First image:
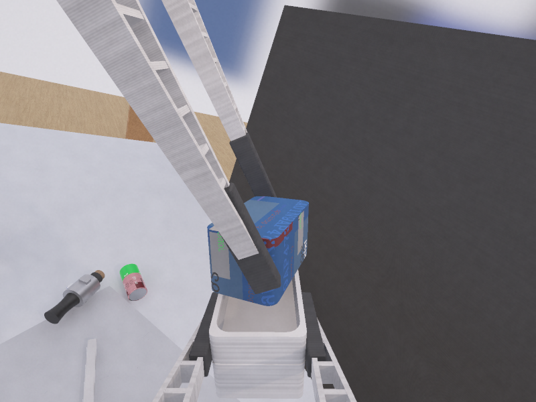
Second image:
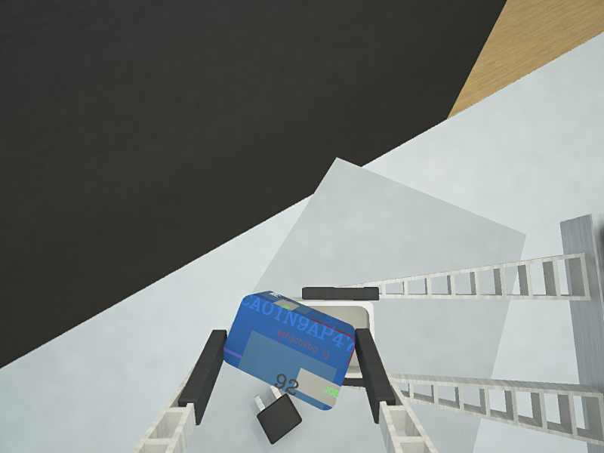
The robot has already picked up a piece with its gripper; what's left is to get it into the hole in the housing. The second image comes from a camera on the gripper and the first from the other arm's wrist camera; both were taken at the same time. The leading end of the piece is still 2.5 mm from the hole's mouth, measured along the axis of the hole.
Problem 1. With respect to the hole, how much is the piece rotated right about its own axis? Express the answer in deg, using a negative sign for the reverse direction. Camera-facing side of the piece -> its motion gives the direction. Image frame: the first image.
-21.7

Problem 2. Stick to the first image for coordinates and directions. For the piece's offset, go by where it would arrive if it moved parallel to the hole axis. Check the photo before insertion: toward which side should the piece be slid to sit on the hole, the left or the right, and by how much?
The left, 1.9 mm

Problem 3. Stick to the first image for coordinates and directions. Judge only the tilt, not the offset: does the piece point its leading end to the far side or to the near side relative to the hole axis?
near side

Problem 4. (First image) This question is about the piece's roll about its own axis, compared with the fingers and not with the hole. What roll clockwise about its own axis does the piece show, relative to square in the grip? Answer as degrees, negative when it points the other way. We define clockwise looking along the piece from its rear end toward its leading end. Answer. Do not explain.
+21.8

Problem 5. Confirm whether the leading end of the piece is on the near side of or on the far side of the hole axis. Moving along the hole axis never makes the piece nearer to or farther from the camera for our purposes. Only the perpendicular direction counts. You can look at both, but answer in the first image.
far side

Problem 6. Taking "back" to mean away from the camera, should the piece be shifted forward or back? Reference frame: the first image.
forward

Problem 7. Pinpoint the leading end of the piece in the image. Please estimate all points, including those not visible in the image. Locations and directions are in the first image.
[264, 268]

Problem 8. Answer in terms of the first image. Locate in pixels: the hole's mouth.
[260, 285]

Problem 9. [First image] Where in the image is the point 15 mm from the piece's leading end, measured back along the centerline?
[264, 238]

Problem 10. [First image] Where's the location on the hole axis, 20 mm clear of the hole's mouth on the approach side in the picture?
[259, 244]

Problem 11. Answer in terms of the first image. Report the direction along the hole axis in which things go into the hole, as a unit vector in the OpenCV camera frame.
[0.01, 0.92, 0.38]

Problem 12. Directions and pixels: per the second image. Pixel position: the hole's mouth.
[317, 338]

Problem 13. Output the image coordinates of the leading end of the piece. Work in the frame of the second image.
[299, 336]

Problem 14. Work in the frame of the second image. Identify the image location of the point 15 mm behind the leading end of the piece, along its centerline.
[292, 343]

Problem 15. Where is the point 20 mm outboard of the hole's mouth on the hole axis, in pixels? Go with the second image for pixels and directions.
[315, 349]

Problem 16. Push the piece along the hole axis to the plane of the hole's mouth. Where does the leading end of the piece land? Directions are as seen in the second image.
[299, 335]

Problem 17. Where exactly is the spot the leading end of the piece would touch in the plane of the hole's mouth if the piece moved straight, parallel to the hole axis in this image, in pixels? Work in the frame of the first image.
[264, 273]
